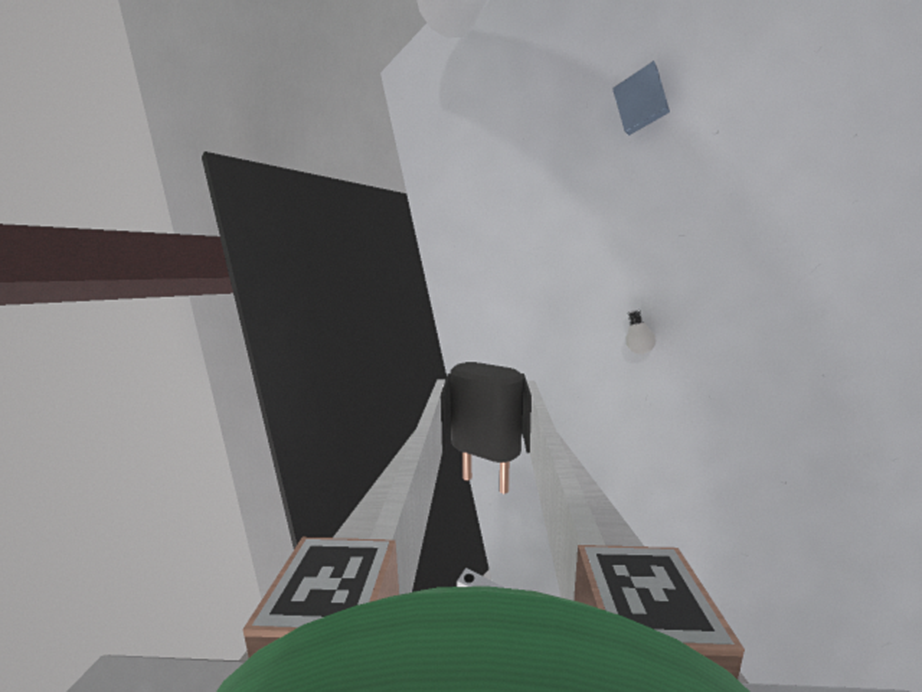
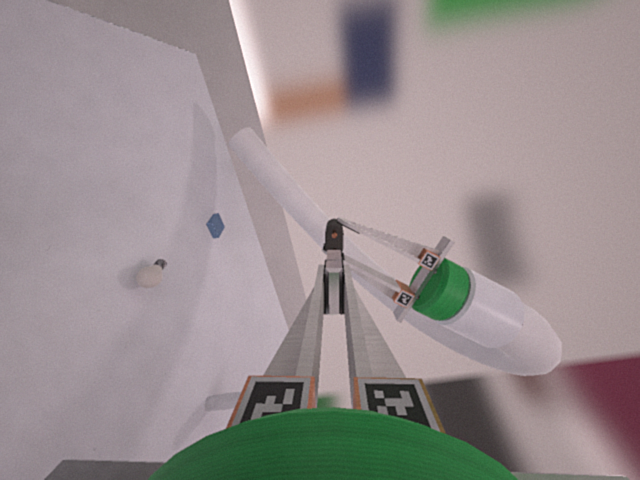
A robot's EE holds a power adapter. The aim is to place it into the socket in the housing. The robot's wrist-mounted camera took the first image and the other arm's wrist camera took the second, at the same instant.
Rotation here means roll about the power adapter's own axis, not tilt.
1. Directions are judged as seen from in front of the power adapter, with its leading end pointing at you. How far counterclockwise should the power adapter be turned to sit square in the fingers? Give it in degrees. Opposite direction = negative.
-28

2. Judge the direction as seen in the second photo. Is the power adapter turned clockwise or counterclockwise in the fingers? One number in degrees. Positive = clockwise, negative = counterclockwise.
-28

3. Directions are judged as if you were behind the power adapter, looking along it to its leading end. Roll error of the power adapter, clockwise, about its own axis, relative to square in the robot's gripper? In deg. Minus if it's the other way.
28
